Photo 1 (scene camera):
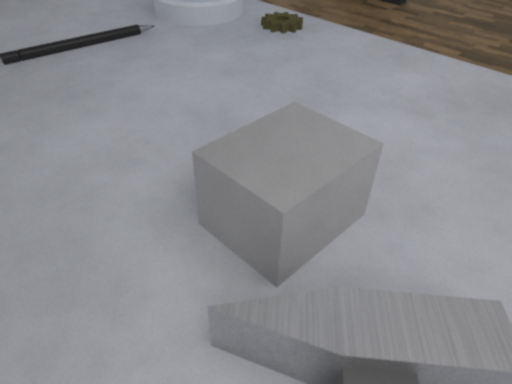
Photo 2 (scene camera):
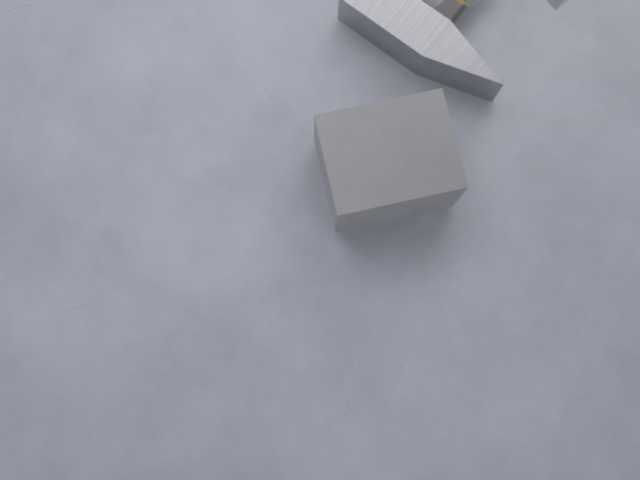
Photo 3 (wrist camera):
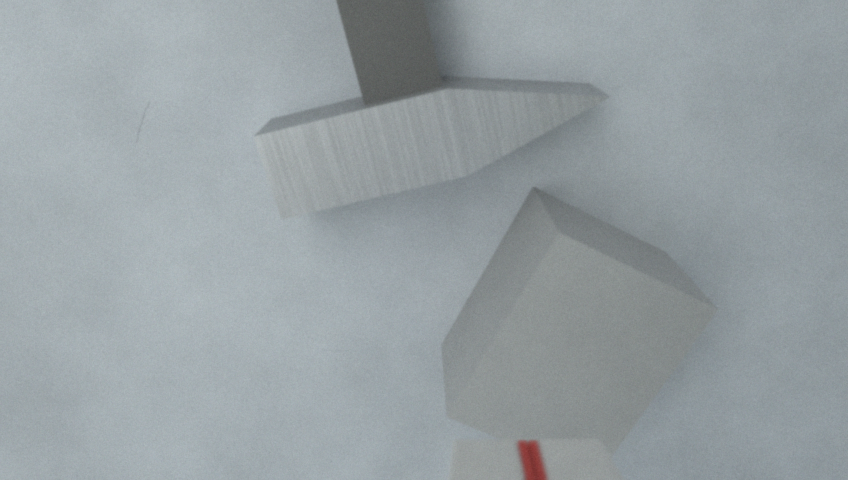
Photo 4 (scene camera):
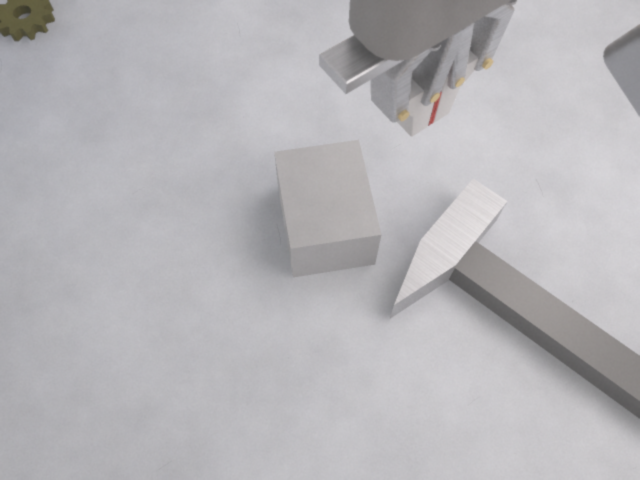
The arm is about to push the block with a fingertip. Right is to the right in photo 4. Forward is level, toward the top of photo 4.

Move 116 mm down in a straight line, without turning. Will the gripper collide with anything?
Yes.
